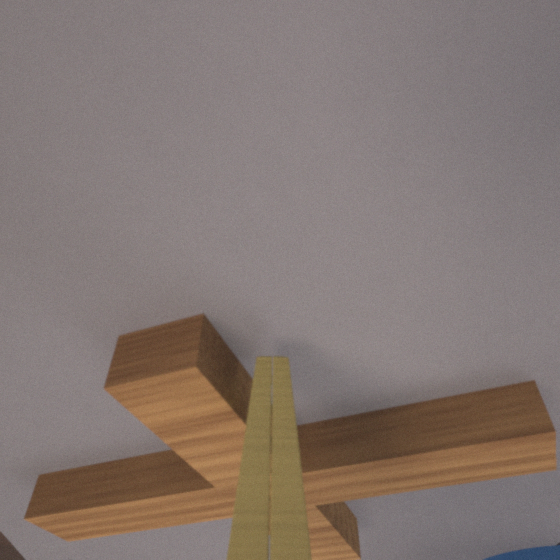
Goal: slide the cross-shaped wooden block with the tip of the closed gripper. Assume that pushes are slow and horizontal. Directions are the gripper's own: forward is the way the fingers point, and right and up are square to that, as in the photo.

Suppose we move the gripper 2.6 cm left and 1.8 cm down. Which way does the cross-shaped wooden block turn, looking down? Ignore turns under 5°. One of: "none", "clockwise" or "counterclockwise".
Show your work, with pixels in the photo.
The push goes from (272, 372) to (169, 410).
In the photo, it goes mostly left.
The center of mass is at (267, 472).
The push's line passes above the center of mass.
Pushing left, above the center of mass, turns it counterclockwise.
Answer: counterclockwise
